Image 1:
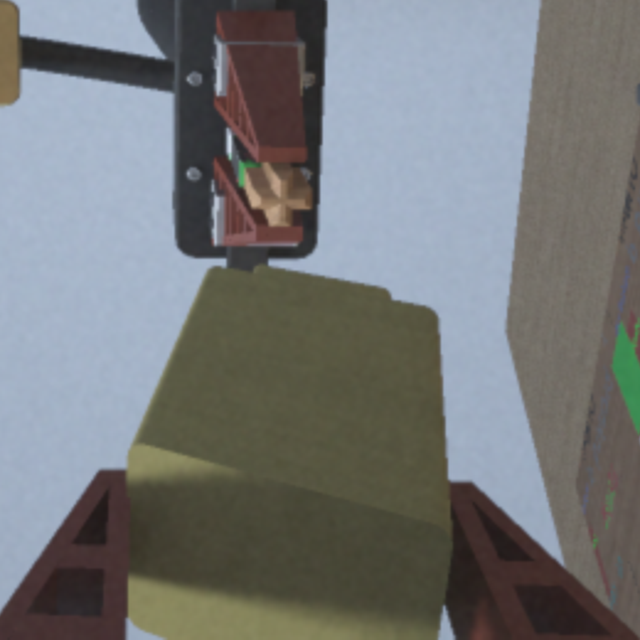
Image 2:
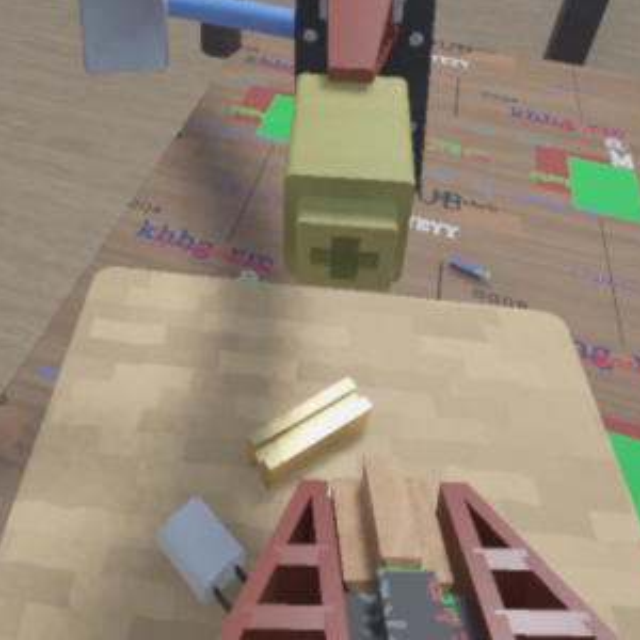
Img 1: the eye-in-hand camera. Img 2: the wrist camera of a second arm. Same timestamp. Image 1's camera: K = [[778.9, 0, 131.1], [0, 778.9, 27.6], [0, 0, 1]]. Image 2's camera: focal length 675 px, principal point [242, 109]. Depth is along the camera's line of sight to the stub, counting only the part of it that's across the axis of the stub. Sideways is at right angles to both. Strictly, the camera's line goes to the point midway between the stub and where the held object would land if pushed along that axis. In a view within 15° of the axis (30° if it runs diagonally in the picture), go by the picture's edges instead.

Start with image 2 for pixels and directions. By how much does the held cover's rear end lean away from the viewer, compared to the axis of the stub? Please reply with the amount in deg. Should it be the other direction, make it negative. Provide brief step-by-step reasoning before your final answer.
Leading end at [344, 259]
50 mm back along its center line: [347, 128]
If it were straight, that would be at [325, 168]
The difference has a component of 39.2 px toward the viewer
At about 2.92 px/mm, that's 39.2 / 2.92 = 13.4 mm
Its rear end leans asin(13.4 / 50) = 16° that way, so its leading end points away from the viewer
Answer: -16
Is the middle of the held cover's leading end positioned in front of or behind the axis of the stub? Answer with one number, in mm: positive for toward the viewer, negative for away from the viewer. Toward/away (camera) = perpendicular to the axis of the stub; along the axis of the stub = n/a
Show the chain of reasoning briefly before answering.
Image 2: leading end at [344, 259], stub at [375, 481]
Image 1: leading end at [316, 332], stub at [283, 201]
Let g be the gap along the axis, d the offset away from image 2's camera, and s the offset to the right in image 2
s ≈ 2.6 mm
In image 2 it looks 48.1 mm out along the axis: 0.77 g - 0.63 d + 0.01 s = 48.1
In image 1 it looks 23.6 mm out along the axis: 0.4 g + 0.56 d + 0.73 s = 23.6
Solving: g = 59.4 mm, d = -3.7 mm
Answer: 3.7
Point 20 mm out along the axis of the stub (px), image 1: [297, 233]
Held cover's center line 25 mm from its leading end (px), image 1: [299, 432]
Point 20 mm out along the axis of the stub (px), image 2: [358, 391]
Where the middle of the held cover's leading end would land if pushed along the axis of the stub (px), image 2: [388, 464]
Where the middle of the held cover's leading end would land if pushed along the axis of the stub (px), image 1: [268, 208]
